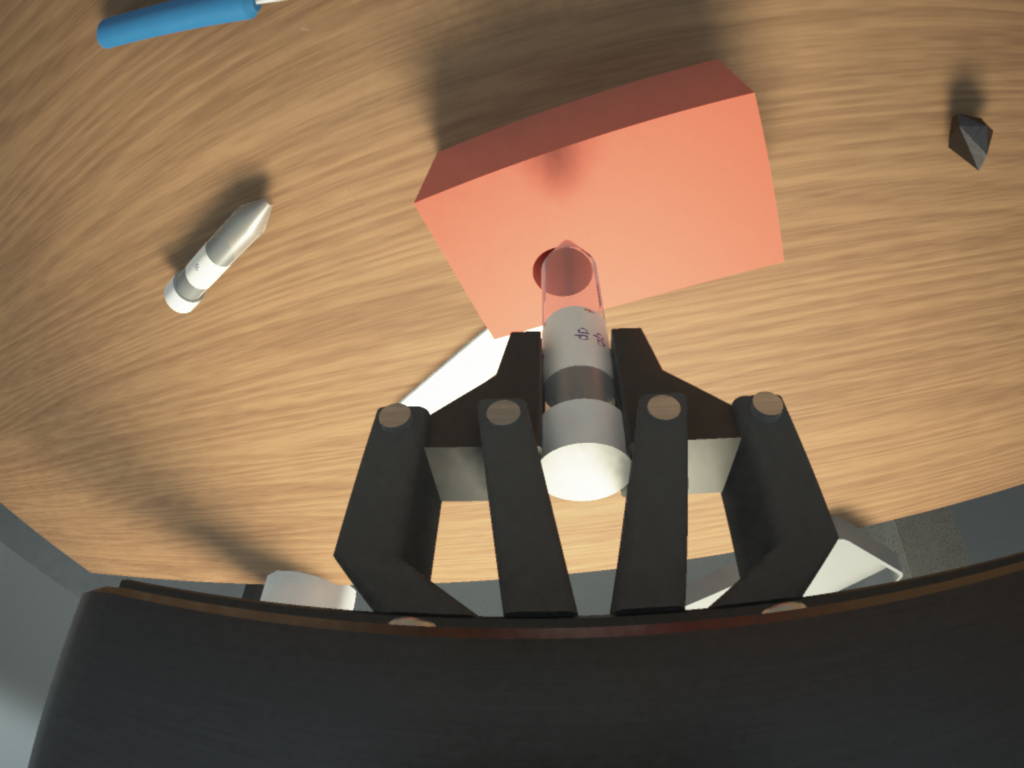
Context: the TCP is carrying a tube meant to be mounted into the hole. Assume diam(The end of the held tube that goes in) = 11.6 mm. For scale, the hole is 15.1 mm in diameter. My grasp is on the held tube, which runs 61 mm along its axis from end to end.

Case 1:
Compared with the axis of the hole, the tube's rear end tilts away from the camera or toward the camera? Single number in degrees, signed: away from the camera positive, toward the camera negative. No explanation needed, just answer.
-1
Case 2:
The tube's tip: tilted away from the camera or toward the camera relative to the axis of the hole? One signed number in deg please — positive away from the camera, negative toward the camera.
1
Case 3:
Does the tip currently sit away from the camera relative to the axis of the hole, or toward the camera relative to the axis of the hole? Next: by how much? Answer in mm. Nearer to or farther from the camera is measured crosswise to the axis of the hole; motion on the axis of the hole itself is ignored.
toward, 14 mm
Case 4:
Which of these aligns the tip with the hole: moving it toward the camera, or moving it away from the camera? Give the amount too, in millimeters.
away, 14 mm
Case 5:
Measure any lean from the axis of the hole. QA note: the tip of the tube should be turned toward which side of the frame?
Right
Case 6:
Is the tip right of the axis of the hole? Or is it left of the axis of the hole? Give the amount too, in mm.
right, 1 mm
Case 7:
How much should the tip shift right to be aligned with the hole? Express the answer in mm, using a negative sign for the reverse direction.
-1
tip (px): [567, 245]
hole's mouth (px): [562, 272]
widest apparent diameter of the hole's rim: 60 px
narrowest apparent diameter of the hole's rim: 49 px
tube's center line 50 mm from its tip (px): [580, 414]
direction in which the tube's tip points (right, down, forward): [0.03, -0.71, 0.71]
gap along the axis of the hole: 9 mm
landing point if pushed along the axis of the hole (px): [566, 224]
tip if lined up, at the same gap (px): [562, 294]
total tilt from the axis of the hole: 2°
